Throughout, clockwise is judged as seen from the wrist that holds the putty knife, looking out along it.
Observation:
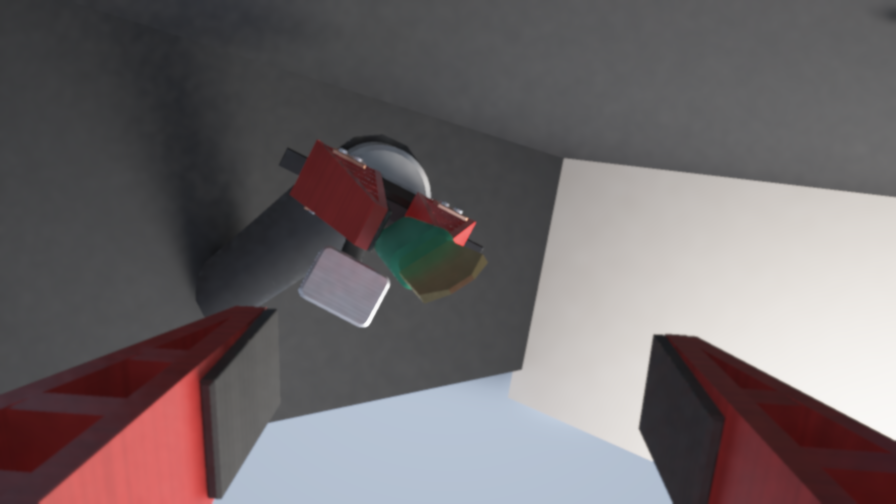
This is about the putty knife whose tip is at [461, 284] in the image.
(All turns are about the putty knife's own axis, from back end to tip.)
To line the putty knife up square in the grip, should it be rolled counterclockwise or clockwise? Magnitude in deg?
Clockwise, 32 deg
